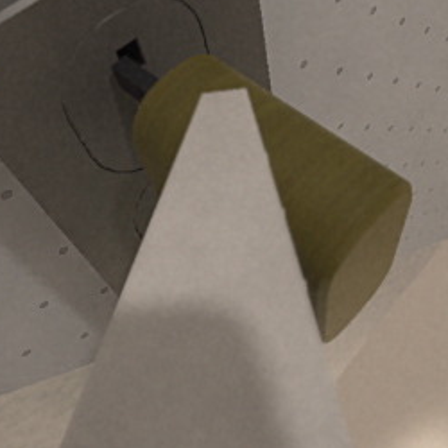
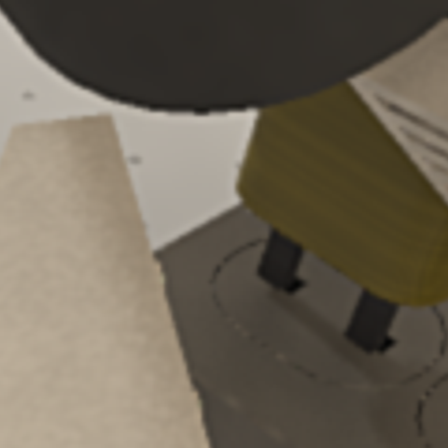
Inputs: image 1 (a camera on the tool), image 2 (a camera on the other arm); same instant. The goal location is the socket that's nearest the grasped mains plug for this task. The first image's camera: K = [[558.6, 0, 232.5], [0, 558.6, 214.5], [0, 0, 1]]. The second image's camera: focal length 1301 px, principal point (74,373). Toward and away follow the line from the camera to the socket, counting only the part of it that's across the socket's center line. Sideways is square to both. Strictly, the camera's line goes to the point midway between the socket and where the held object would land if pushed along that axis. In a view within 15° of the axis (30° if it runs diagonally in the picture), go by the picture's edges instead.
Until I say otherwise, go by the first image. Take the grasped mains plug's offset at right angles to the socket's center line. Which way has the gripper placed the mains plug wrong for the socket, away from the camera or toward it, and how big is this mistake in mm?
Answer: Toward the camera, 1.2 mm.
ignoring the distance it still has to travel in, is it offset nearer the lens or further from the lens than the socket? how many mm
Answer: nearer the lens, 1.2 mm
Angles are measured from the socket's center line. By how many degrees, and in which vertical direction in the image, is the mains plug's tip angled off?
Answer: 6° down
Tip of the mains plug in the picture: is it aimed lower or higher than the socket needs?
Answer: lower
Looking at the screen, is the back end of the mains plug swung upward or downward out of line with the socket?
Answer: upward
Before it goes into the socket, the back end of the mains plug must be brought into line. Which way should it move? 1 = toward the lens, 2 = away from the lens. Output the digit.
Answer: 1
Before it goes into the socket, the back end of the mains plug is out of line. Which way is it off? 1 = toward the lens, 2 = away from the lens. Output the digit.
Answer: 2
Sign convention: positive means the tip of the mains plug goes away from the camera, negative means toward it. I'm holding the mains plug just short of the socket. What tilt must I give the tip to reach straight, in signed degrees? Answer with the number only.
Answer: 4
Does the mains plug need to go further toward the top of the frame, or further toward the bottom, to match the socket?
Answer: Further toward the top
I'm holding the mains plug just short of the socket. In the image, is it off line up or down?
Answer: down
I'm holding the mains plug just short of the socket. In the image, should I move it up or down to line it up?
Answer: up
